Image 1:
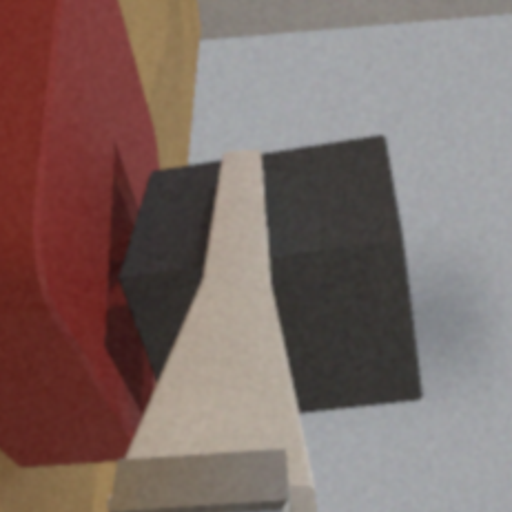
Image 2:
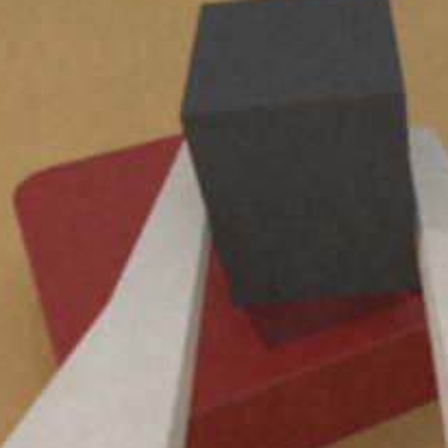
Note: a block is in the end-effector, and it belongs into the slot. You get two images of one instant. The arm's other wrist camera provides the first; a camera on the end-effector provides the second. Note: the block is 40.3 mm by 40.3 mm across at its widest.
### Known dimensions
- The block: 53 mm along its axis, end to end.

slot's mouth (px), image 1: (134, 292)
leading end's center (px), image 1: (160, 296)
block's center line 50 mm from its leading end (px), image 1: (390, 265)
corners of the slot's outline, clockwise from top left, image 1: (116, 153), (153, 257), (150, 420), (107, 341)
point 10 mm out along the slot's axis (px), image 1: (179, 289)
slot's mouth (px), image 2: (320, 249)
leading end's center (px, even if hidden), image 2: (323, 234)
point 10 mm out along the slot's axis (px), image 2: (320, 216)
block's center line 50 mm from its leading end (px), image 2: (293, 53)
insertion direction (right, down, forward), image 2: [0.01, 0.82, 0.58]
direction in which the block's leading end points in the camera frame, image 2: [0.12, 0.78, 0.62]
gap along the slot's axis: 5.8 mm
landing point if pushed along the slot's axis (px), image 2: (323, 252)
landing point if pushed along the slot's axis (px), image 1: (133, 298)
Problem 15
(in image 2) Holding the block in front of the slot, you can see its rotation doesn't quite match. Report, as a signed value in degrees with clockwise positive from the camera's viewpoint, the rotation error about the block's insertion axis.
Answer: +25 degrees
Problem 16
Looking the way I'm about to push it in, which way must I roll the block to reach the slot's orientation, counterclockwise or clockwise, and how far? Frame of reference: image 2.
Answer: Counterclockwise, 25°.
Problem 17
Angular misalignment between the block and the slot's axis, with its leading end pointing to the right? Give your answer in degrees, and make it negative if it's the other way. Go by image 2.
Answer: 7
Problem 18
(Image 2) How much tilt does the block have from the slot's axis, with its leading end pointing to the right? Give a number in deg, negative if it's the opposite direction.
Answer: 7
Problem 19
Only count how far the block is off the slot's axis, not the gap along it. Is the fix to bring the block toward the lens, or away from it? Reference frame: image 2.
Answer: Away from the lens, 1.2 mm.
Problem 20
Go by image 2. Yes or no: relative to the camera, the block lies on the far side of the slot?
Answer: No
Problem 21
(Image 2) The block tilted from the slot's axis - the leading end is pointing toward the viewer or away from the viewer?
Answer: away
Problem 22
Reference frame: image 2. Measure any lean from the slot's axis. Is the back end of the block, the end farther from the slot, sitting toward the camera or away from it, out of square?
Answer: Toward the camera
